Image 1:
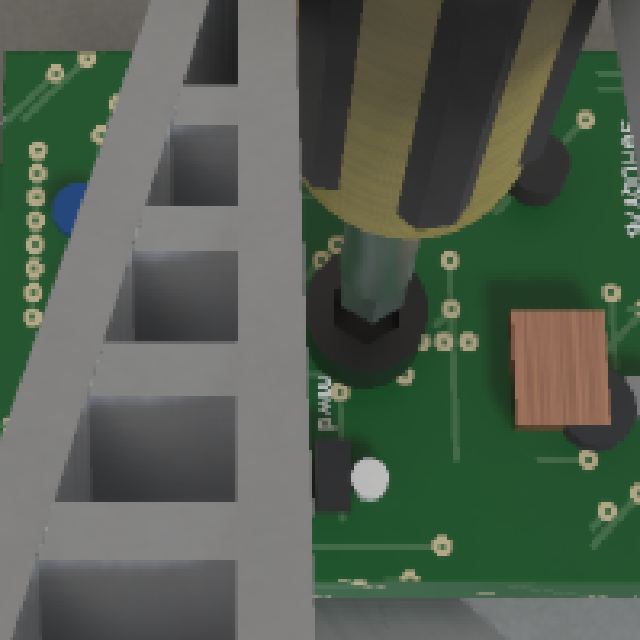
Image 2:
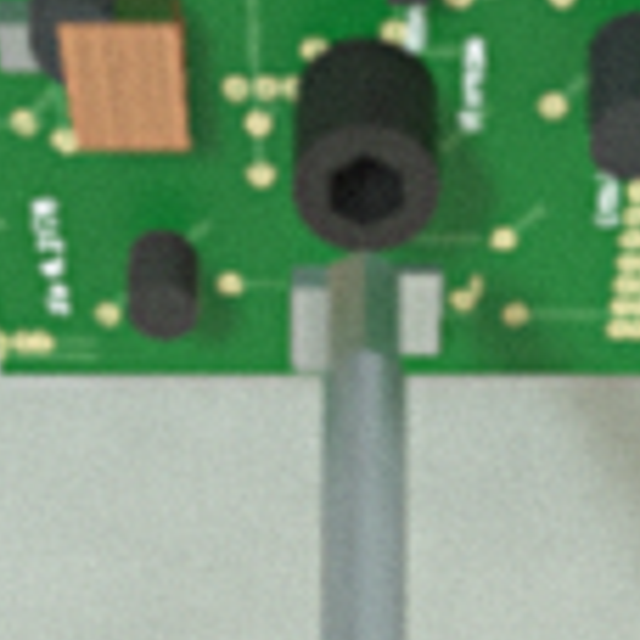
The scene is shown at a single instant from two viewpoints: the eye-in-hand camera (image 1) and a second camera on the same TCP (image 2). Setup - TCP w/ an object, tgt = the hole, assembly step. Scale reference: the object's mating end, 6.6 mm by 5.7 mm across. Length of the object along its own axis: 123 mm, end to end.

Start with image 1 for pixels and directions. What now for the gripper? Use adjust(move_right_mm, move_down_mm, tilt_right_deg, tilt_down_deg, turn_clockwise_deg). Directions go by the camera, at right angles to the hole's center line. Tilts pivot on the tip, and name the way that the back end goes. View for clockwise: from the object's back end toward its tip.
adjust(-0.1, 0.0, 0, 0, 0)
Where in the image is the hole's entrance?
[366, 308]
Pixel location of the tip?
[371, 288]
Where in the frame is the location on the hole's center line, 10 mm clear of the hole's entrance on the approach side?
[371, 285]
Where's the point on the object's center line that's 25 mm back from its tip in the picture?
[384, 222]
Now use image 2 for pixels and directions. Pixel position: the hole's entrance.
[365, 191]
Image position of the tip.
[364, 280]
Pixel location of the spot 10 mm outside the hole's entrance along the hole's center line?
[365, 293]
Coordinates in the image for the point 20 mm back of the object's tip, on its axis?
[364, 494]
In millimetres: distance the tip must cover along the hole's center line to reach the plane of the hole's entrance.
8.8 mm
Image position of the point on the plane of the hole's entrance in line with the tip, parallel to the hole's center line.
[364, 191]
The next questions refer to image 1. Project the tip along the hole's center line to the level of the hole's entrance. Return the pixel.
[367, 308]
